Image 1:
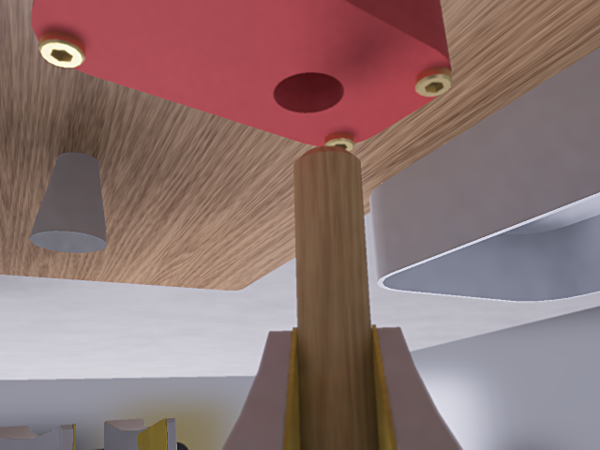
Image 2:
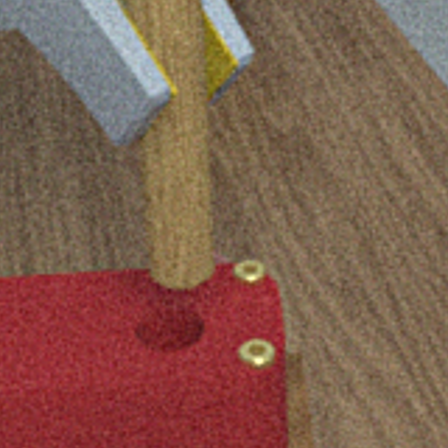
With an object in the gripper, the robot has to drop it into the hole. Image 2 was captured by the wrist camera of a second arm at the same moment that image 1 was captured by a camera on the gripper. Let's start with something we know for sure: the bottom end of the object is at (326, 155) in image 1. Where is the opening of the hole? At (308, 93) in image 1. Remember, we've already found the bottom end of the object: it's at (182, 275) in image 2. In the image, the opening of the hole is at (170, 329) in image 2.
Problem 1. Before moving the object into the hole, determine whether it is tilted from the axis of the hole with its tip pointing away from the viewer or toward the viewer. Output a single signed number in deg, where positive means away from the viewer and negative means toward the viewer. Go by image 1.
-3
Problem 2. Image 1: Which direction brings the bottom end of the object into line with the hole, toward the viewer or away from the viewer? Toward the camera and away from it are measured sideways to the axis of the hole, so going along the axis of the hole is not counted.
Toward
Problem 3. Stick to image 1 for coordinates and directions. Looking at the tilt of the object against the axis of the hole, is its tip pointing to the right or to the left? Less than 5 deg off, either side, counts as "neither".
neither
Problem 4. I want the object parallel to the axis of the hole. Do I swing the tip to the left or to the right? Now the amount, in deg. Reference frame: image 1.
Left, 1 deg
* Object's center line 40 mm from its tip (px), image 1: (336, 388)
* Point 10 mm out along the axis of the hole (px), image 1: (311, 141)
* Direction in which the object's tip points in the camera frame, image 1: [-0.03, -0.96, 0.29]
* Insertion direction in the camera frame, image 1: [-0.04, -0.94, 0.34]
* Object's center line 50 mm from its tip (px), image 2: (164, 20)
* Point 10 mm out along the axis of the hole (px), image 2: (165, 286)
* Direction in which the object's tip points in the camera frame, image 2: [0.07, 0.80, 0.60]
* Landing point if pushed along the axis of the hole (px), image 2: (186, 328)
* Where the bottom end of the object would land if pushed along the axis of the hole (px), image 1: (322, 98)
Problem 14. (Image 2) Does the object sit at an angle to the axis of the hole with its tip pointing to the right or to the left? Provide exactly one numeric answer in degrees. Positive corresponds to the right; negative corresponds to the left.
-1
